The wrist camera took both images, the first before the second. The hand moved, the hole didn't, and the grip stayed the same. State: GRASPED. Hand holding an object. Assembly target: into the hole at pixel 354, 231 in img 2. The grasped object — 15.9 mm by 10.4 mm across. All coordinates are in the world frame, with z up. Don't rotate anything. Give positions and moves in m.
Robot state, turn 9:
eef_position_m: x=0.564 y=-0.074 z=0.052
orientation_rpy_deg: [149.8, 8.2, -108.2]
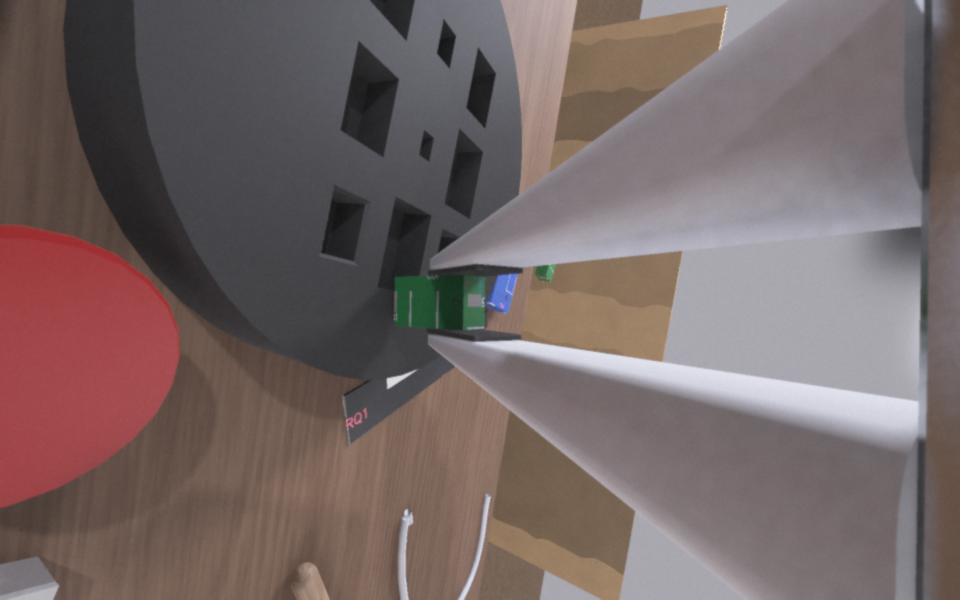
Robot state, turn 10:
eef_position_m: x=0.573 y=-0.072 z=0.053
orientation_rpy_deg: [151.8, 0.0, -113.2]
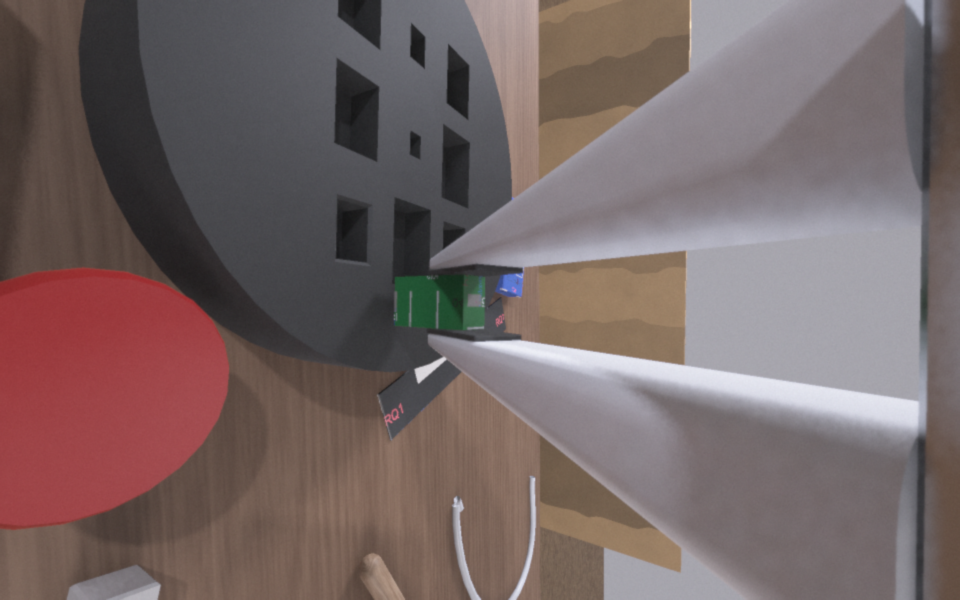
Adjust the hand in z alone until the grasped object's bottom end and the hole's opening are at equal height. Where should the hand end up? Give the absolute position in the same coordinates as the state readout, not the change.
x=0.573 y=-0.072 z=0.049
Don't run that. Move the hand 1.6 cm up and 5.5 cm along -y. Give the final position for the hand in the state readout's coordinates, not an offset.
x=0.573 y=-0.127 z=0.069
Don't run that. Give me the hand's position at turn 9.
x=0.564 y=-0.074 z=0.052
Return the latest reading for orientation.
[151.8, 0.0, -113.2]
